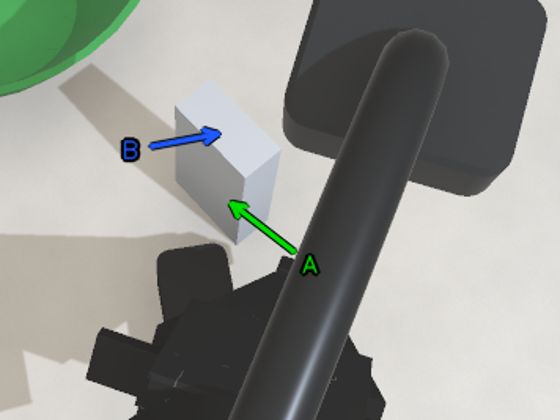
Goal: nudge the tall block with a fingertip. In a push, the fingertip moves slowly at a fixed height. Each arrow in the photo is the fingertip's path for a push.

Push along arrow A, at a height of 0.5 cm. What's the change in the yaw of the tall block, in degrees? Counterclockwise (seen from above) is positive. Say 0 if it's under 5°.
0
